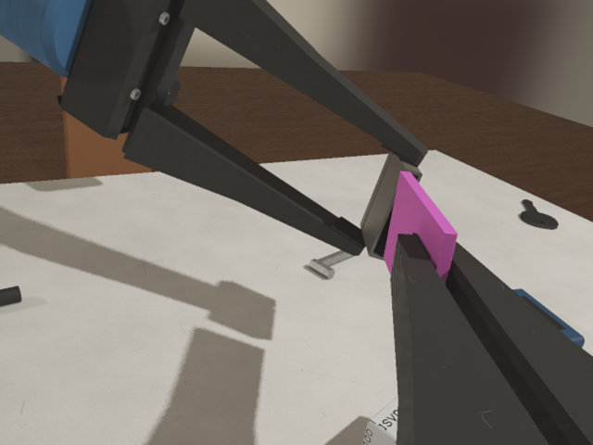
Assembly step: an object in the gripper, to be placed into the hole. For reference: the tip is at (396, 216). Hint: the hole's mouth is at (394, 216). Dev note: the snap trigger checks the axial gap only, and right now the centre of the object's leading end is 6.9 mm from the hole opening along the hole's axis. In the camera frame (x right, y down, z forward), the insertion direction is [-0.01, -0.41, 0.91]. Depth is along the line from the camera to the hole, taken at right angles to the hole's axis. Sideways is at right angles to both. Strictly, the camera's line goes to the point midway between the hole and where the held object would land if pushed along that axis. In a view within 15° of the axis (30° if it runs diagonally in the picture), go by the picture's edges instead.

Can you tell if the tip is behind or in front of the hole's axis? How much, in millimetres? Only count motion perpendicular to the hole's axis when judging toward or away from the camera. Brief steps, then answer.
Tip at (396, 216), hole at (394, 216)
Gap along the axis ≈ 6.9 mm
Pushed straight in, it lands at (393, 209)
Its miss has a component of 6.9 px toward the viewer
Scale that way ≈ 2.42 px/mm
Offset = 6.9 / 2.42 = 2.9 mm
Answer: 2.9 mm in front
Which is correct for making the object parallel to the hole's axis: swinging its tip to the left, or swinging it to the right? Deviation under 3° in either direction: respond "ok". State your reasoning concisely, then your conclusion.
Tip at (396, 216)
10 mm back along its center line: (401, 226)
If it were straight, that would be at (401, 227)
The difference has a component of 0.8 px to the right
At about 2.91 px/mm, that's 0.8 / 2.91 = 0.3 mm
Its back end leans asin(0.3 / 10) = 2° that way, so its tip points to the left
Answer: ok
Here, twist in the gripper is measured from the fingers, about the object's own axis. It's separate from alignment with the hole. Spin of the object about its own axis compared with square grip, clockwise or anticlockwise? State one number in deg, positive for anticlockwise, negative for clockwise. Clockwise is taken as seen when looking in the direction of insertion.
-1
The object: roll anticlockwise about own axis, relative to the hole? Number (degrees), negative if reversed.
12
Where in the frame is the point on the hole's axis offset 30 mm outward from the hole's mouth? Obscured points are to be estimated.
(410, 250)
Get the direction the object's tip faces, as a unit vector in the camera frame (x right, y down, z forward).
[-0.03, -0.39, 0.92]
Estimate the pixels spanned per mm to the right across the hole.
2.7
